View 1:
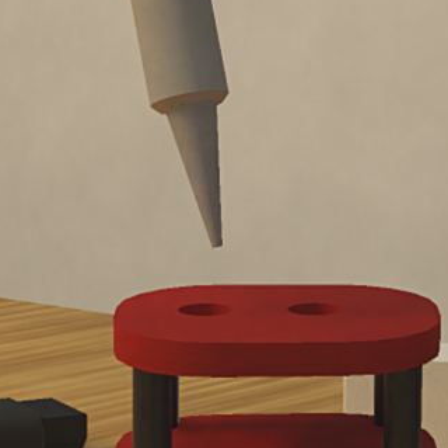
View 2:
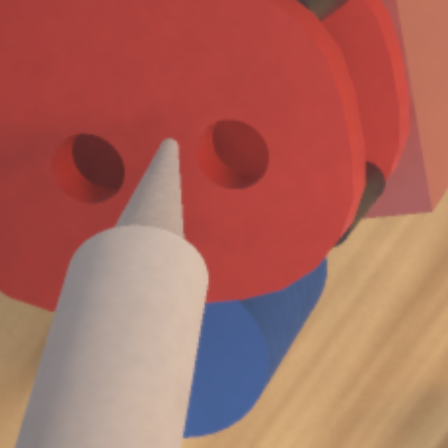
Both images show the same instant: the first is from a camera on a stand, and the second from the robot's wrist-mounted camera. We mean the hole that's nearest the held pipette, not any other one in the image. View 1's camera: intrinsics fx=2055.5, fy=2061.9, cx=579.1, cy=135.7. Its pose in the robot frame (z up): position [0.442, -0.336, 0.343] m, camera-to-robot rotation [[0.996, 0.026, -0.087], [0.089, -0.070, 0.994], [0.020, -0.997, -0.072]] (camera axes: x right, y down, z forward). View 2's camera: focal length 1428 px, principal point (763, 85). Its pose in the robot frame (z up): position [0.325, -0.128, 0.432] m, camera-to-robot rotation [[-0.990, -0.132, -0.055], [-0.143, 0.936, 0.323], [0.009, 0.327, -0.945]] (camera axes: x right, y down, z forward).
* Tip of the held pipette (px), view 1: (217, 246)
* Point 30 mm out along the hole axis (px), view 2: (96, 269)
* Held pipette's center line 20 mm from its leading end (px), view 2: (138, 279)
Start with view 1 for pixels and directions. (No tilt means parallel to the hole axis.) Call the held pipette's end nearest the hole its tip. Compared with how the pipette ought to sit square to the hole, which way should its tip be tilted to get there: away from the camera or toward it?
Away from the camera
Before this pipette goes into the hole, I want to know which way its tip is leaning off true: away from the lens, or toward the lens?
Toward the lens
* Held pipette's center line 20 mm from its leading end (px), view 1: (189, 98)
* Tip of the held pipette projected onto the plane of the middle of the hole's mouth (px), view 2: (208, 116)
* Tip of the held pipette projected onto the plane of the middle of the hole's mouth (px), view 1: (216, 316)
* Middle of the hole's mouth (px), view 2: (232, 154)
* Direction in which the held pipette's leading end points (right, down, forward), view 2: [-0.22, -0.51, 0.83]
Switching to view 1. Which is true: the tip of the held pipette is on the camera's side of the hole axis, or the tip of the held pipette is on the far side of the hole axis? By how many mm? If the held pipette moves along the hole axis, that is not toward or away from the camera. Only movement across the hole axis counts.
Camera's side, 4.1 mm
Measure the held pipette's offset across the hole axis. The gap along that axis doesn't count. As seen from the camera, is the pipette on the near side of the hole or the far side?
near
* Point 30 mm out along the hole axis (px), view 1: (206, 86)
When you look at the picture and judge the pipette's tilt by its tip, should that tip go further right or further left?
The tip should go further left.
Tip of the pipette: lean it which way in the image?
Left
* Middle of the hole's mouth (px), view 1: (205, 309)
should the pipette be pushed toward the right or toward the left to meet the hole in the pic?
toward the left
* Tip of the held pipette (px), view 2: (169, 144)
